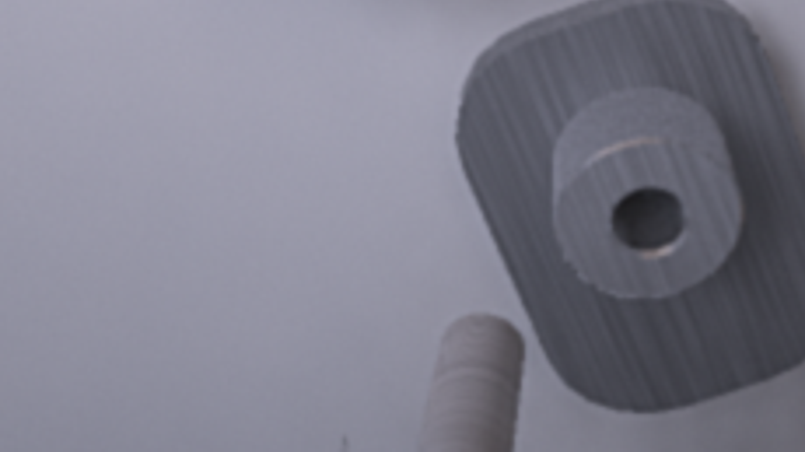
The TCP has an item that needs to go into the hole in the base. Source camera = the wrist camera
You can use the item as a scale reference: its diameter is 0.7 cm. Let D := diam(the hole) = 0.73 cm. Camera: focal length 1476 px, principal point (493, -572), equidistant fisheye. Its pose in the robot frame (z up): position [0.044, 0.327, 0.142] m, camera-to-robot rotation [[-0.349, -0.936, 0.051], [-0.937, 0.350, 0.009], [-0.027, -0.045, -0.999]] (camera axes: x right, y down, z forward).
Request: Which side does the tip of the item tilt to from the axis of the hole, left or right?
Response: Right

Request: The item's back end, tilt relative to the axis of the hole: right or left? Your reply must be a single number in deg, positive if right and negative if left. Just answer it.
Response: -2.8

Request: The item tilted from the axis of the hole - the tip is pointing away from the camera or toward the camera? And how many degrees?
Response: Away, 2.2°

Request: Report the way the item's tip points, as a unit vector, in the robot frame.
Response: [-0.05, -0.03, -1.00]

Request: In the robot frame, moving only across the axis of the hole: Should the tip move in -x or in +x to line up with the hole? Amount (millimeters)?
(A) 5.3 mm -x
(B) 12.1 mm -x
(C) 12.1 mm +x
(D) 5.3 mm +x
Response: A

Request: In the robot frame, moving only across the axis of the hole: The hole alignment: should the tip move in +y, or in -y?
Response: -y

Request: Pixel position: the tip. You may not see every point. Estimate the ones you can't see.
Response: (483, 348)

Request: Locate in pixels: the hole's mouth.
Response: (649, 222)

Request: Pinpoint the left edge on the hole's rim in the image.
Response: (611, 224)

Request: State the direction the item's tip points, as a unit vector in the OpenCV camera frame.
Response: [0.08, 0.08, 0.99]

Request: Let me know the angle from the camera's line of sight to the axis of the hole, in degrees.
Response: 28.6°

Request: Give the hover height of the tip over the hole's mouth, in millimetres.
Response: 23.1 mm

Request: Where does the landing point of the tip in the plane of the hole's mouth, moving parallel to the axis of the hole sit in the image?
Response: (490, 223)

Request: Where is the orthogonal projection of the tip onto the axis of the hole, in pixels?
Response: (668, 346)
